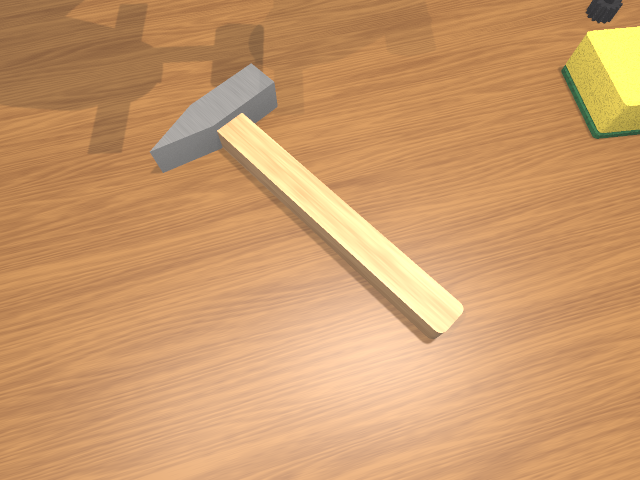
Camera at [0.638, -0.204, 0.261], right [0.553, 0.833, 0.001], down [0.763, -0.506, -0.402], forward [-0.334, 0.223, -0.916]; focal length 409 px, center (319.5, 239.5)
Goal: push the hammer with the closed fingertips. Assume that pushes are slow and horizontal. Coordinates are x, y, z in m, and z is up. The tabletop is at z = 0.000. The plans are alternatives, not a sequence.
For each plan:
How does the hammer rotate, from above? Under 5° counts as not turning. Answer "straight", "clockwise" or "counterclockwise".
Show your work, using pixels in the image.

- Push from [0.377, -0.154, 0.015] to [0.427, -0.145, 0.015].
Center of mass: [235, 125]
Path: [190, 81] to [230, 118]
Looking along the push, its line passes 0.001 m left of the center of mass.
That leaves almost no lever to turn it.
Answer: straight

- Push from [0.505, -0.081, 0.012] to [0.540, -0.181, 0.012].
Center of mass: [235, 125]
Path: [359, 152] to [265, 260]
Looking along the push, its line passes 0.088 m left of the center of mass.
Pushing on the left turns it clockwise.
Answer: clockwise

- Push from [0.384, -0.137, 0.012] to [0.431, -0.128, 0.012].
Center of mass: [235, 125]
Path: [213, 81] to [252, 115]
Looking along the push, its line passes 0.017 m left of the center of mass.
Pushing on the left turns it clockwise.
Answer: clockwise

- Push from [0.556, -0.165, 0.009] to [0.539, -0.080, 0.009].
Center of mass: [235, 125]
Path: [300, 269] to [388, 188]
Looking along the push, its line passes 0.116 m right of the center of mass.
Pushing on the right turns it counterclockwise.
Answer: counterclockwise

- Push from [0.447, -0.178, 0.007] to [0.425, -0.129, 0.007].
Center of mass: [235, 125]
Path: [205, 162] to [249, 114]
Looking along the push, its line passes 0.002 m left of the center of mass.
That leaves almost no lever to turn it.
Answer: straight
